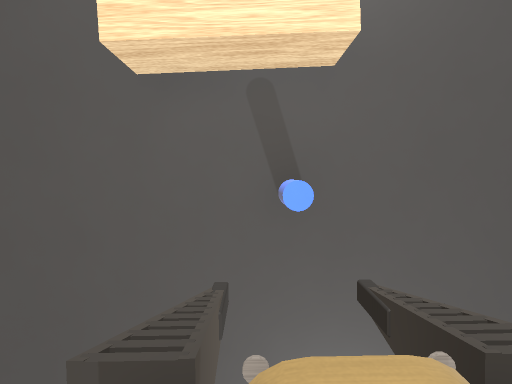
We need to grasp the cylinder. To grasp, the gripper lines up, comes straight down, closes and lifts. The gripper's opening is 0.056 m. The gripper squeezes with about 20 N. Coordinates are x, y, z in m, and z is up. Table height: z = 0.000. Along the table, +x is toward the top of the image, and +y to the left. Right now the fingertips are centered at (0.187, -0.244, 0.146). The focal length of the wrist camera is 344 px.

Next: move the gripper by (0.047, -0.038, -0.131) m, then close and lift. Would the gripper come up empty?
Yes

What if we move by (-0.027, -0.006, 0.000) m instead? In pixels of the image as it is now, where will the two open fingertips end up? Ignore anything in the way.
(243, 352) and (370, 350)

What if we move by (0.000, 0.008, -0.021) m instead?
(215, 278) and (328, 276)

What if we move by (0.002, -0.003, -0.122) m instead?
(242, 237) and (313, 236)

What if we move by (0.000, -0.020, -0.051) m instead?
(268, 262) and (363, 260)

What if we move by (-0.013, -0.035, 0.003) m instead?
(310, 325) and (439, 322)

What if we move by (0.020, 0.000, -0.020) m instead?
(231, 237) and (344, 235)

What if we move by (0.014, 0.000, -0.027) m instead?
(232, 247) and (340, 245)

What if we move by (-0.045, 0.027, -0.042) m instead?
(185, 345) and (284, 343)
